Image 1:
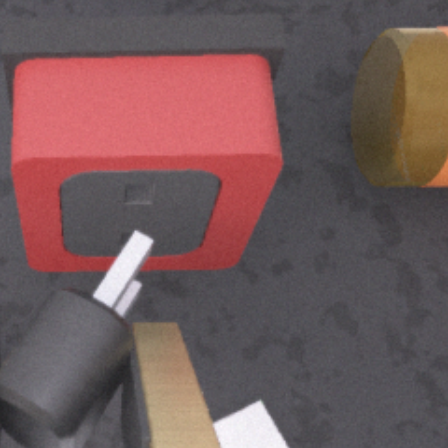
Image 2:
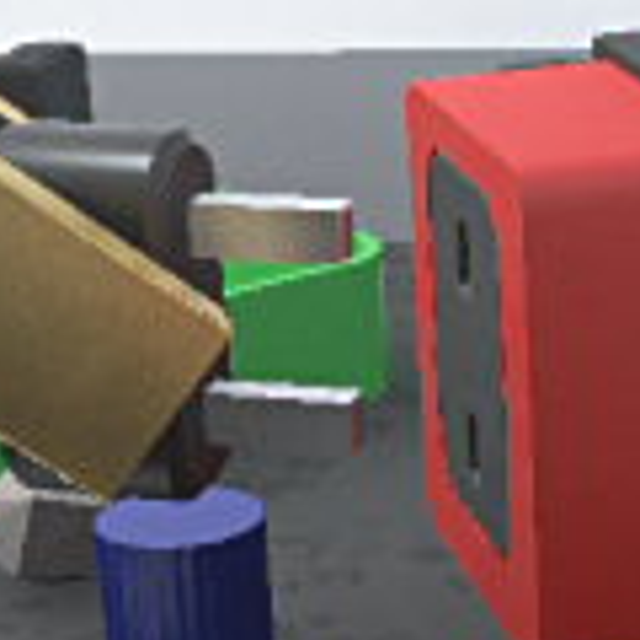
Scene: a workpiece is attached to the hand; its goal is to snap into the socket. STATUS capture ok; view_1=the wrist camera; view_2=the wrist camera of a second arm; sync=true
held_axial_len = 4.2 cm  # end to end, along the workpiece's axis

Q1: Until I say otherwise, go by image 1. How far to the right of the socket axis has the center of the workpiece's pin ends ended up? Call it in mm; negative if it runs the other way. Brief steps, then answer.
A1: Leading end at (138, 263), socket at (136, 219)
Gap along the axis ≈ 12.7 mm
Pushed straight in, it lands at (136, 210)
Its miss has a component of 0.5 px right
Scale that way ≈ 4.54 px/mm
Offset = 0.5 / 4.54 = 0.1 mm
So: 0.1
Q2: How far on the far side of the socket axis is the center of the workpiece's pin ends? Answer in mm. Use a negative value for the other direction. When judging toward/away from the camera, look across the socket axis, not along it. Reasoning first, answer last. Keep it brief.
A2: Image 1: leading end at (138, 263), socket at (136, 219)
Image 2: leading end at (354, 330), socket at (467, 352)
Let g be the gap along the axis, d the offset away from image 1's camera, and s the offset to the right in image 1
s ≈ 0.1 mm
In image 1 it looks 9.4 mm out along the axis: 0.89 g + 0.46 d = 9.4
In image 2 it looks -4.0 mm across the axis (down is positive): 0.98 d + 0.22 s = -4.0
Solving: g = 12.7 mm, d = -4.1 mm
So: -4.1
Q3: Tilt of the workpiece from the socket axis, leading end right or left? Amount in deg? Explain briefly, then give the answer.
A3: Leading end at (138, 263)
30 mm back along its center line: (63, 381)
If it were straight, that would be at (145, 404)
The difference has a component of 80.6 px left
At about 5.08 px/mm, that's 80.6 / 5.08 = 15.9 mm
Its back end leans asin(15.9 / 30) = 32° that way, so its leading end points right
So: 32 degrees right
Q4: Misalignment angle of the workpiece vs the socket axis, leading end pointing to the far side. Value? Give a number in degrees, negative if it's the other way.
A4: 4
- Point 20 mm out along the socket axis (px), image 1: (140, 302)
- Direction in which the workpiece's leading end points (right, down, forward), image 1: [0.53, -0.77, 0.34]
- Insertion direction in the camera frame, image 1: [0.00, -0.92, 0.40]
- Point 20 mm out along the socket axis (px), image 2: (293, 374)
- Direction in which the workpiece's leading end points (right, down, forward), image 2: [0.94, 0.10, -0.34]
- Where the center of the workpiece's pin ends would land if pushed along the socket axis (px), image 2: (465, 316)
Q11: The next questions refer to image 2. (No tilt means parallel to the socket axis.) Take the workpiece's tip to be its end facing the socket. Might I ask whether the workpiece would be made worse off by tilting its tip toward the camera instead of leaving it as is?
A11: Yes
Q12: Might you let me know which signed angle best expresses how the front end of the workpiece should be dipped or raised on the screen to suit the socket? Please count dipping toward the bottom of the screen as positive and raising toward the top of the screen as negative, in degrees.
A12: -10°
